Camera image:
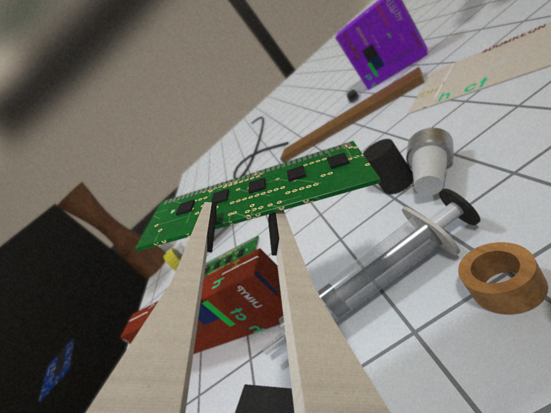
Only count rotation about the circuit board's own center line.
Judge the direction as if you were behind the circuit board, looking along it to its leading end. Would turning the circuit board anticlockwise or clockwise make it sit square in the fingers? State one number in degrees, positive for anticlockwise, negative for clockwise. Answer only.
-24
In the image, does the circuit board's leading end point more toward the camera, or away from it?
away
